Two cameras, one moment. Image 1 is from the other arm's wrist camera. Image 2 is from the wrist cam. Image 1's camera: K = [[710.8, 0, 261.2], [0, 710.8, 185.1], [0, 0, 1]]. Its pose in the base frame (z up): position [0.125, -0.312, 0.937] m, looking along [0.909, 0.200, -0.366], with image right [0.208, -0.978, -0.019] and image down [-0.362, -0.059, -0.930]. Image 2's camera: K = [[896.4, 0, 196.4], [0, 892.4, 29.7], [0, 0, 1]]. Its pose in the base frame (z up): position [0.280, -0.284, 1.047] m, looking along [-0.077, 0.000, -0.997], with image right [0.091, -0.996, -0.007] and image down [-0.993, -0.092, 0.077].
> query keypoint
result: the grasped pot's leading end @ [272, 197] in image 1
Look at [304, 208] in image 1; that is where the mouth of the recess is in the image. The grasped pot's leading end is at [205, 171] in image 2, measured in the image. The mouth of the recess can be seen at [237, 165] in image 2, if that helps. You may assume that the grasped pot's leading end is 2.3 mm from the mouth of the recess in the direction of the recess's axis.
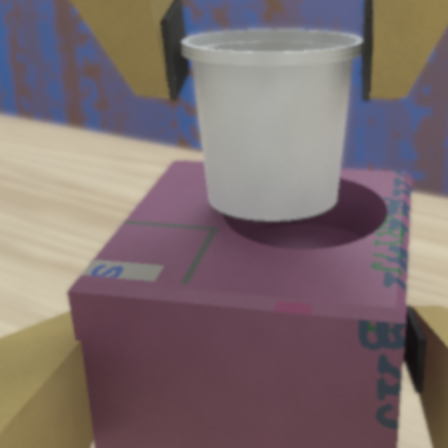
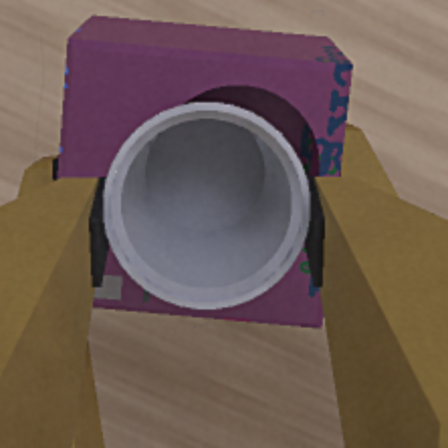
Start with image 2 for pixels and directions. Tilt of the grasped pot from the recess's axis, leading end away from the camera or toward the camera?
away
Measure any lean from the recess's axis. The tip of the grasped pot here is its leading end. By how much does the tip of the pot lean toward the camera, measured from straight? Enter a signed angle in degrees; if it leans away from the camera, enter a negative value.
-6.4°
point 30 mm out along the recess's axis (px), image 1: [303, 46]
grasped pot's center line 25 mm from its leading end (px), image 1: [272, 59]
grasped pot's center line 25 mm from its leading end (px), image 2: [206, 201]
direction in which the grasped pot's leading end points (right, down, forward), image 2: [0.00, -0.03, 1.00]
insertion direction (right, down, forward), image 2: [0.01, -0.14, 0.99]
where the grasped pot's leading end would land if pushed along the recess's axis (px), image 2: [205, 167]
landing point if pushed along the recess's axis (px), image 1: [272, 208]
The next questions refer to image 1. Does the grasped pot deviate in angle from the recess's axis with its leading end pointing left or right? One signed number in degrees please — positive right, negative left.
-1.3
